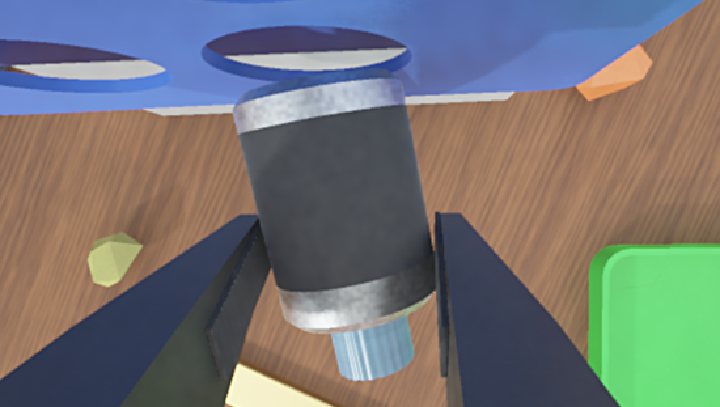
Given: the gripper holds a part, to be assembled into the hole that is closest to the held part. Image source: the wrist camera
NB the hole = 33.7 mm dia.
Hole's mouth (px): (311, 60)
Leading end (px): (316, 84)
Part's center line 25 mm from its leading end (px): (346, 219)
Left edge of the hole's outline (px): (203, 59)
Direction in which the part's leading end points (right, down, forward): [-0.18, -0.97, -0.19]
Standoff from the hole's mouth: 2.6 mm
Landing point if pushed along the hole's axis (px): (315, 70)
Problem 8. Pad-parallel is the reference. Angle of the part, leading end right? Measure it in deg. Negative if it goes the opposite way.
-10
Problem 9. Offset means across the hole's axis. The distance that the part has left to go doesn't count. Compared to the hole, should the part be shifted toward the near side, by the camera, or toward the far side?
Toward the near side, 6.5 mm.
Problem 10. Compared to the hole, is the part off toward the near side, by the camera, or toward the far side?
Toward the far side, 6.5 mm.
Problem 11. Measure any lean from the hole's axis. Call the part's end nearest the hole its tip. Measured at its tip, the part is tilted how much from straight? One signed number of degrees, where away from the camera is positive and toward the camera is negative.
-6°
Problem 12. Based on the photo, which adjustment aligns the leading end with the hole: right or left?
Left
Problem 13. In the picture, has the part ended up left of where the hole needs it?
No
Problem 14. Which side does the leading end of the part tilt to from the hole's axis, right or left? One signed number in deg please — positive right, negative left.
-9
